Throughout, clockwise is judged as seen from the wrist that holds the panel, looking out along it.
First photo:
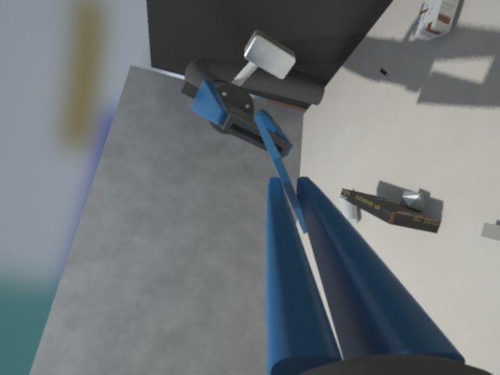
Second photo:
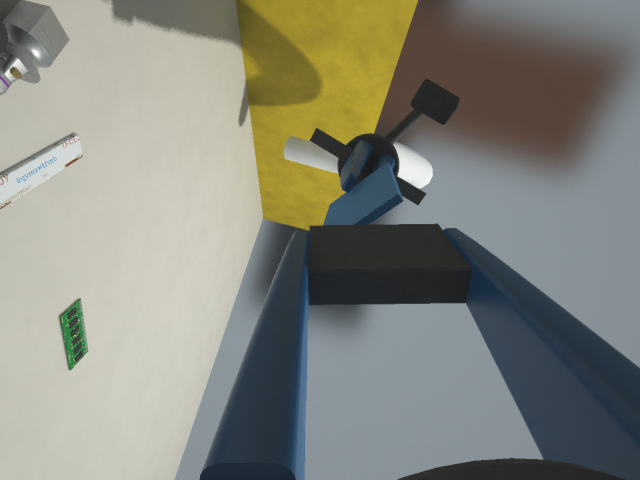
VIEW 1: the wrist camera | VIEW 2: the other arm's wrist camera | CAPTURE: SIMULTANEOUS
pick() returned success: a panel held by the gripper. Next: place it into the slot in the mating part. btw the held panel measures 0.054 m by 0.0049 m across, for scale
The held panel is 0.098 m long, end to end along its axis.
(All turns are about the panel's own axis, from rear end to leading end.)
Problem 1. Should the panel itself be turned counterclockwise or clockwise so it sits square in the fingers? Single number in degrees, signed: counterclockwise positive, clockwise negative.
-23

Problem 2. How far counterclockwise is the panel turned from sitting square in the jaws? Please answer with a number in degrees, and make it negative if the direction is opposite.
23
